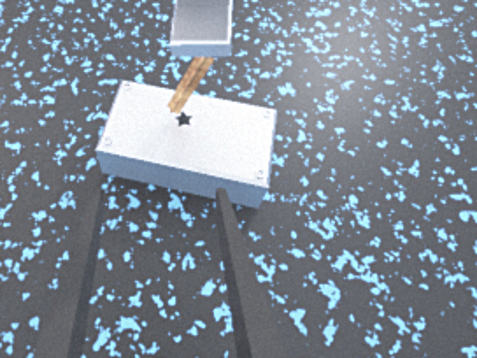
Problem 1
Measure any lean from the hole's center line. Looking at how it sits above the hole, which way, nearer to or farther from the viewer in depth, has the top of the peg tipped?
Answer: Away from the viewer
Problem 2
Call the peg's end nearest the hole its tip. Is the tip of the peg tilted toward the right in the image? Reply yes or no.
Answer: no
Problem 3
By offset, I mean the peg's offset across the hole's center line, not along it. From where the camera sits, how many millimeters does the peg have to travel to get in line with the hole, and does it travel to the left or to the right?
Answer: 6 mm, to the right
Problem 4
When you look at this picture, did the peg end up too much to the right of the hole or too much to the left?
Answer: left
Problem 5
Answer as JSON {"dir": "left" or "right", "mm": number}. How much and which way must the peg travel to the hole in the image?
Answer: {"dir": "right", "mm": 6}
